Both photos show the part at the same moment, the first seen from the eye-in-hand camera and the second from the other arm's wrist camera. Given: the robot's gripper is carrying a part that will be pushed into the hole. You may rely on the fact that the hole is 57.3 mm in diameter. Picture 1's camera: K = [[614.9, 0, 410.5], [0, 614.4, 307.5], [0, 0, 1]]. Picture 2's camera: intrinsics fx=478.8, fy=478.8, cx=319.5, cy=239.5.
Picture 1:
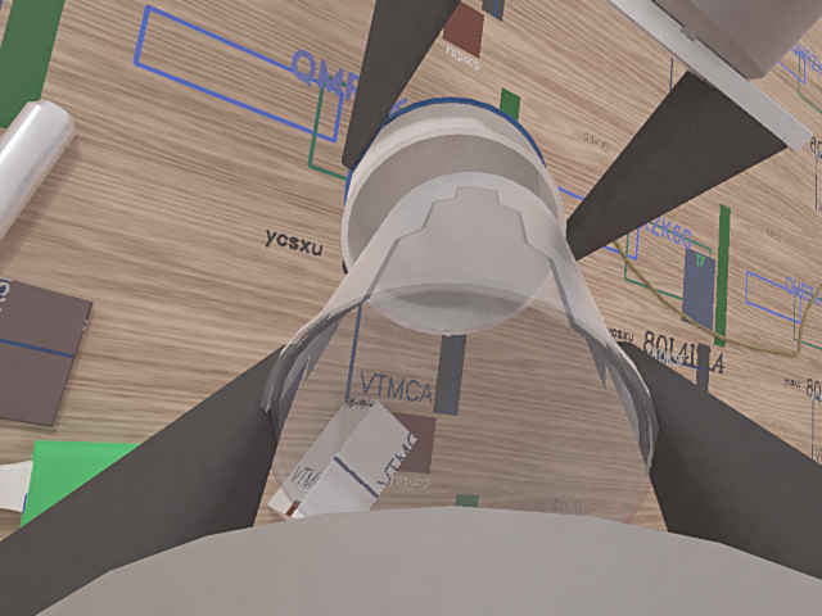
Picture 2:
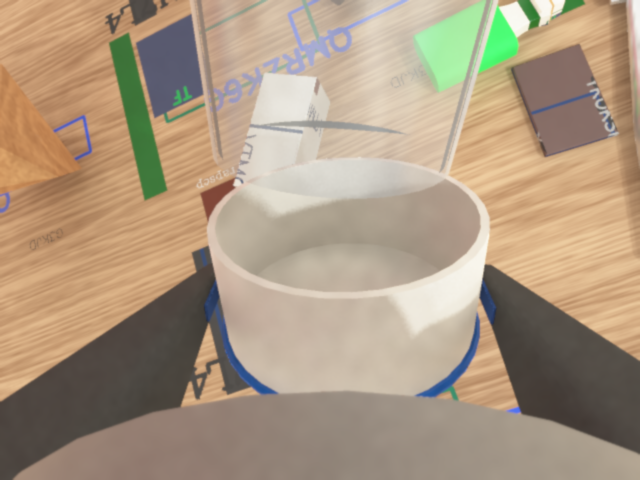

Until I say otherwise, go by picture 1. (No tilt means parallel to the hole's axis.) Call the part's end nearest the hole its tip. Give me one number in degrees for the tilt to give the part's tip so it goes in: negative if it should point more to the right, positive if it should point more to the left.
+8°
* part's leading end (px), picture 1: (469, 263)
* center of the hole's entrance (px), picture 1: (453, 240)
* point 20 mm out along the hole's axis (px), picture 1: (459, 274)
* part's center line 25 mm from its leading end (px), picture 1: (464, 315)
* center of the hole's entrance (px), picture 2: (345, 211)
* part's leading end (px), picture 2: (331, 153)
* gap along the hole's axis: 14.4 mm
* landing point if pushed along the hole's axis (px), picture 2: (334, 215)
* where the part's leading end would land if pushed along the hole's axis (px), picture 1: (464, 240)
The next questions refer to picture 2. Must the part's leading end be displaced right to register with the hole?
yes
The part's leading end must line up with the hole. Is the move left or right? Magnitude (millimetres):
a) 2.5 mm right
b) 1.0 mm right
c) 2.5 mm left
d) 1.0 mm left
a
